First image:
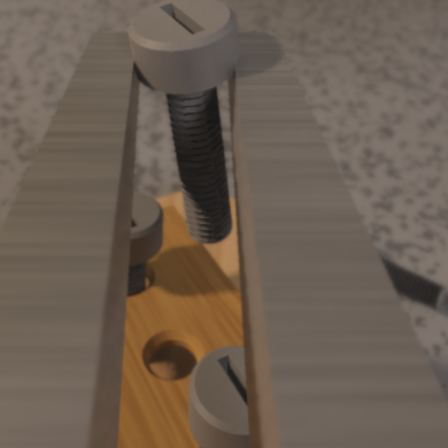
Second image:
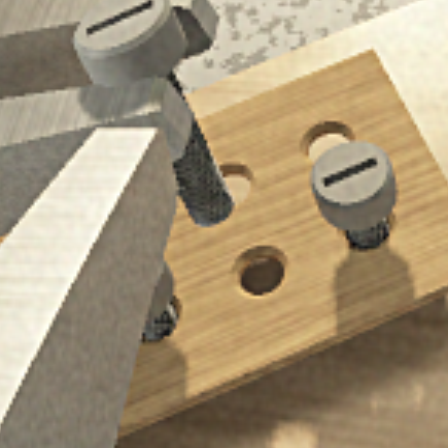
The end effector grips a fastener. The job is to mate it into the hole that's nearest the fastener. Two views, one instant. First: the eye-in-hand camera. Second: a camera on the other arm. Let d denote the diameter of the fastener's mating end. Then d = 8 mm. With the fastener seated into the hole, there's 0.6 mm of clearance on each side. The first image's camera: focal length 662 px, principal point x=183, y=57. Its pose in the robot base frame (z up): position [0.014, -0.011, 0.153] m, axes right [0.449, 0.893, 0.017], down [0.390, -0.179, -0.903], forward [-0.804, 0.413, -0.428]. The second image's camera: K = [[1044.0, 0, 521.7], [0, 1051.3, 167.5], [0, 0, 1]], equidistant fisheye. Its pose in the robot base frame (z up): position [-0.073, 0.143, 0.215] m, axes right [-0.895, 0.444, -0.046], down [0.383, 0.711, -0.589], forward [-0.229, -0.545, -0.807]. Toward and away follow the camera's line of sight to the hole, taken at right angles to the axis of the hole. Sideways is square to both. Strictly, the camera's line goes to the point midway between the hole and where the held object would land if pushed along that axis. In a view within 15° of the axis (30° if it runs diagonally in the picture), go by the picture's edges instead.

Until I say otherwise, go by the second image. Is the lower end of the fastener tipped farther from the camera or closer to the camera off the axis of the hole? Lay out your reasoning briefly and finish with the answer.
If it were straight, the fastener would be seen about 39° from end-on
It's seen about 48° from end-on
Its upper end leans 48 - 39 = 9° farther from the camera, so its lower end points closer to the camera
Answer: Closer
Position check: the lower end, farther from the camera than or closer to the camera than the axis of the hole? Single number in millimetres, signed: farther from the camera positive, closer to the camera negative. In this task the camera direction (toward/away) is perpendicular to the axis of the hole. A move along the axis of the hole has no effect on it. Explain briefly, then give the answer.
The second image: lower end at x=213, y=210, hole at x=259, y=271
The first image: lower end at x=210, y=228, hole at x=173, y=354
Let g be the gap along the axis, d the offset away from the second image's camera, and s the offset to the right in the second image
s ≈ -2.6 mm
In the second image it looks 12.4 mm out along the axis: 0.57 g + 0.82 d + 0.01 s = 12.4
In the first image it looks 19.6 mm out along the axis: 0.65 g - 0.39 d + 0.65 s = 19.6
Solving: g = 29.5 mm, d = -5.4 mm
Answer: -5.4
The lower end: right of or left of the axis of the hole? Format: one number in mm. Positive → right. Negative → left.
-2.6
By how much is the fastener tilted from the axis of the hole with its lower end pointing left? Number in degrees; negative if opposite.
-1
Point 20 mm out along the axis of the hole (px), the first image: x=174, y=273
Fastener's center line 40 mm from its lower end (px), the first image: x=181, y=20
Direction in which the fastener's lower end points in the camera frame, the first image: [0.12, 0.85, 0.51]
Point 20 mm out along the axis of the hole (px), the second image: x=231, y=212
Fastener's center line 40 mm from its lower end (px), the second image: x=120, y=19
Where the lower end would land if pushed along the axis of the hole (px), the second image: x=258, y=298
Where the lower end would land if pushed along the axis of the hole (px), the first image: x=204, y=352
